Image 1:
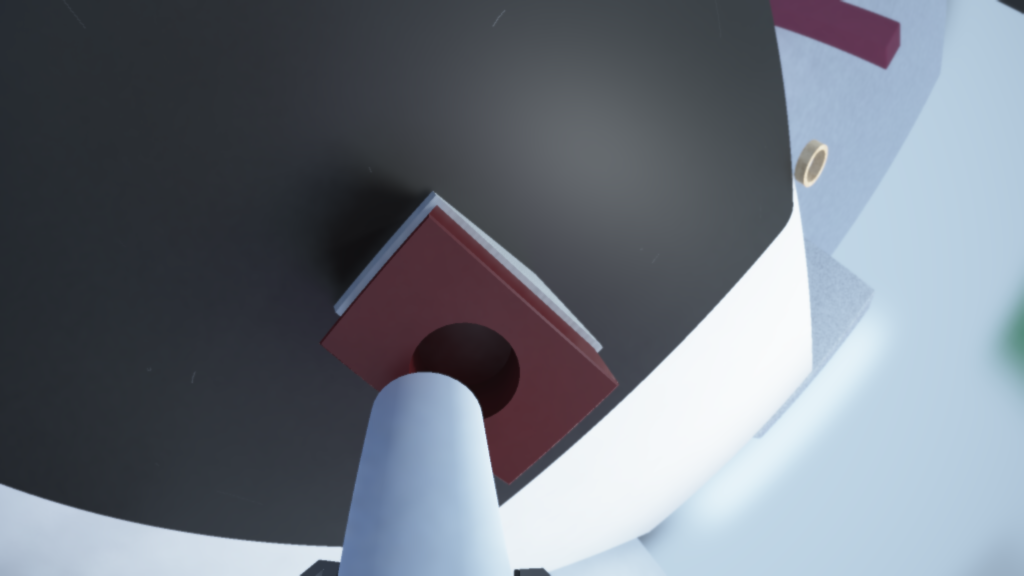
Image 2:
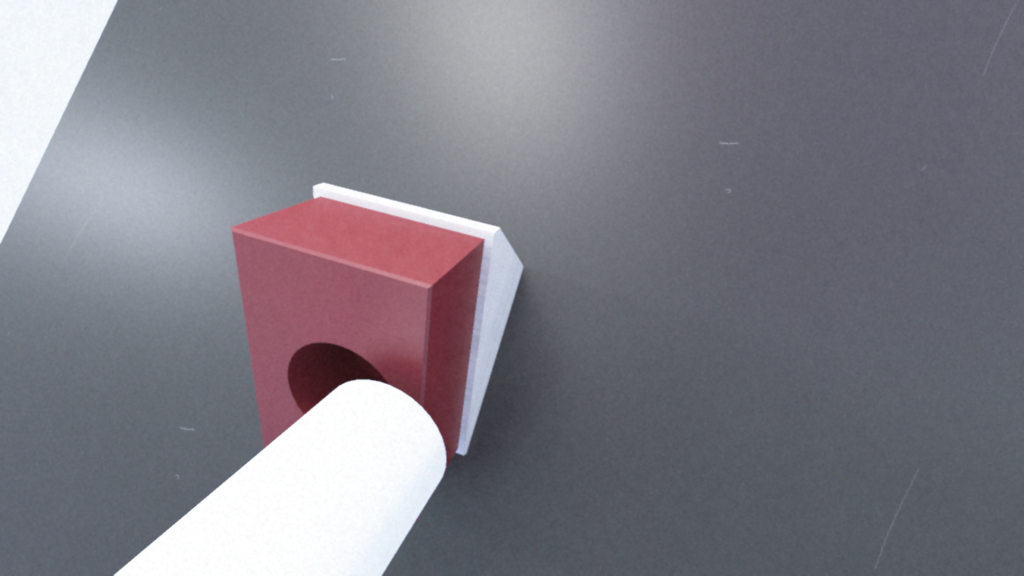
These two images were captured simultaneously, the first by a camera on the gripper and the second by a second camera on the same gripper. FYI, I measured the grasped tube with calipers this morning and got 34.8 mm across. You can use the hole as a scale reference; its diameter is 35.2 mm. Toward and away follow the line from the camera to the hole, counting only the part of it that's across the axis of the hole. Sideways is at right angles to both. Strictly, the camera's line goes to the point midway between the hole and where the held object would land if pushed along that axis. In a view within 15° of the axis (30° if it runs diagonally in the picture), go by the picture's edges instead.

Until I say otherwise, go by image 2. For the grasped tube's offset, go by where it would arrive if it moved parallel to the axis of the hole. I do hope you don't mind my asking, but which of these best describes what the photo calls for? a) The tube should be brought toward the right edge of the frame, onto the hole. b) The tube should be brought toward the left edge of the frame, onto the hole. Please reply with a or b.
b

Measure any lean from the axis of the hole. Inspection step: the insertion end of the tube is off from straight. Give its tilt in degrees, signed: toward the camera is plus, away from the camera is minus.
-2°

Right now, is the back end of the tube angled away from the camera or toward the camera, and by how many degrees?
Toward the camera, 2 degrees

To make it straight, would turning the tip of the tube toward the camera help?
Yes

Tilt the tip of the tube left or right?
Left
